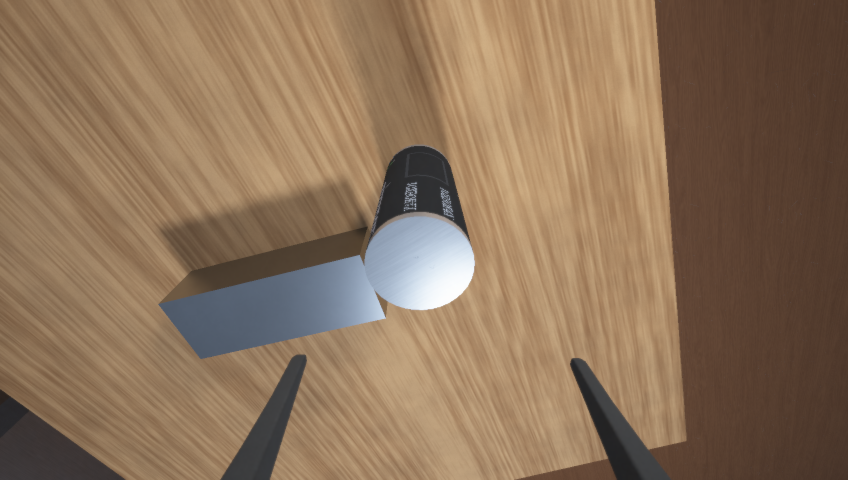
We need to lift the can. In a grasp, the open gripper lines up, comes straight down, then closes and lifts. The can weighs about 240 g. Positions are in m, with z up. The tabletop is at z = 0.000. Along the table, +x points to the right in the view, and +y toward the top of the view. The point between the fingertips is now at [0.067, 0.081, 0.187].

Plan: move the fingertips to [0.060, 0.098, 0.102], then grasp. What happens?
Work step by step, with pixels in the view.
Open fingertips: [330, 216] and [506, 220]
Their height above the table: 0.102 m
Way in: clear.
The fingers overlap it by 0.032 m from their tips.
Width at the pads: 0.050 m
Once gripped, the pads press on it about 10° from head-on.
Weight: about 240 g
Center of mass: [419, 210], 0.010 m horizontally from the middle of where it's gripped
The pads can hold that.
Answer: It's held firmly, and lifts cleanly.
